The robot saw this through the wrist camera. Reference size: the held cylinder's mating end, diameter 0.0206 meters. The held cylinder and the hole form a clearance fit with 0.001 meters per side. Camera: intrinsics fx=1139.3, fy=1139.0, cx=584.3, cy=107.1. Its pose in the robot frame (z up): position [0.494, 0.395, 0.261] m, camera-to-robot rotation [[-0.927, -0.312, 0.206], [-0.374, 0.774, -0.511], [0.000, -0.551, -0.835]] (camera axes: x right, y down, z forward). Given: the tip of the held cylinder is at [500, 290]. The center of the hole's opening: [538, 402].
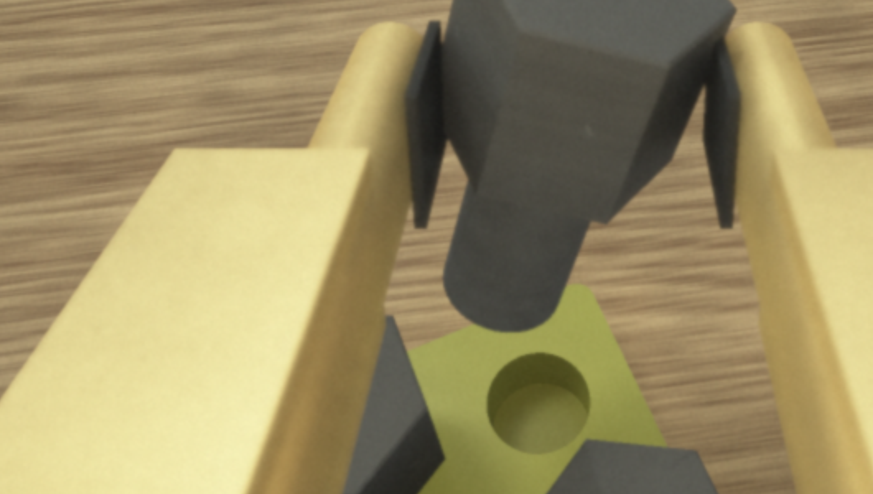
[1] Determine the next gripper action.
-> Swing the held cylinder's top 16.5° left and 12.4° closer to the camera, pivoting on its tip. Move the held cylinder 5 mm right. Then slide it straight in.

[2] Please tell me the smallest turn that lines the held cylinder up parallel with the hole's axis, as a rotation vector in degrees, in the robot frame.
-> [-19, 8, 0]

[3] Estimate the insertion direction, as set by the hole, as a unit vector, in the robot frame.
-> [0.00, 0.00, -1.00]

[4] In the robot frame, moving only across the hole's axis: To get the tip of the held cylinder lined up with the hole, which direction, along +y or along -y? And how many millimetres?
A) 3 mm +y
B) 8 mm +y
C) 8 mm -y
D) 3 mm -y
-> D

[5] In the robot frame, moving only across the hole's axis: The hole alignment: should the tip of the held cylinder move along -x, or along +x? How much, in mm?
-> 4 mm -x

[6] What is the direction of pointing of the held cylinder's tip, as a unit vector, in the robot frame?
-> [0.14, 0.32, -0.94]

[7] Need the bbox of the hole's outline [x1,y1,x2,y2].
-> [486, 352, 590, 454]

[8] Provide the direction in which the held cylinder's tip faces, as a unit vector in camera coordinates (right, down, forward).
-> [-0.25, 0.72, 0.65]

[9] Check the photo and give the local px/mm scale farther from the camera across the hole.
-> 4.5

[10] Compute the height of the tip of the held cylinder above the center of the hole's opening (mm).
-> 60

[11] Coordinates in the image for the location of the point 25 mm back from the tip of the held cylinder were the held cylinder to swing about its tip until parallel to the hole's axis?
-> [489, 222]

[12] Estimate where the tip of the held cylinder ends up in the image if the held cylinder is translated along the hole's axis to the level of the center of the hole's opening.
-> [517, 406]
